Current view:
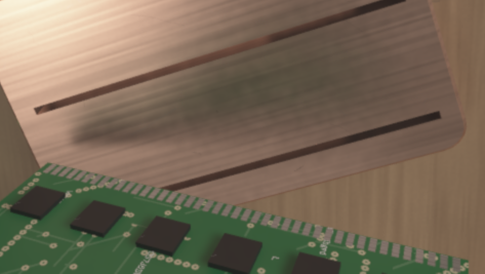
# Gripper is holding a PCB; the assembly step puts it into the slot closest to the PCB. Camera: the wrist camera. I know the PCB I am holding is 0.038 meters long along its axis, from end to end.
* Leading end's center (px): (230, 207)
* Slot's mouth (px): (251, 166)
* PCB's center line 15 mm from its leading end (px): (202, 255)
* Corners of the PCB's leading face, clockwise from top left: (56, 163), (455, 256), (454, 264), (56, 170)
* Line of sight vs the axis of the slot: 32°

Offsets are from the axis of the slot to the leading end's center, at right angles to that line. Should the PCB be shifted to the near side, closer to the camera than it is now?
No

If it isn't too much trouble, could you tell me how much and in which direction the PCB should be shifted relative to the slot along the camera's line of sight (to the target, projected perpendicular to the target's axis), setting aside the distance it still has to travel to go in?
3 mm away from the camera

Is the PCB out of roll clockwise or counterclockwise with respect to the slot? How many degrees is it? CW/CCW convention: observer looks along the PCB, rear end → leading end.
Clockwise, 20°

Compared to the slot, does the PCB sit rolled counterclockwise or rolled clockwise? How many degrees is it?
Clockwise, 20°

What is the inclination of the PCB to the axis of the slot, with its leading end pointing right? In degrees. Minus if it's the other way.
17

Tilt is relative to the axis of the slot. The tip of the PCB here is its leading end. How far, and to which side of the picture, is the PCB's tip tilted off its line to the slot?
17° to the right
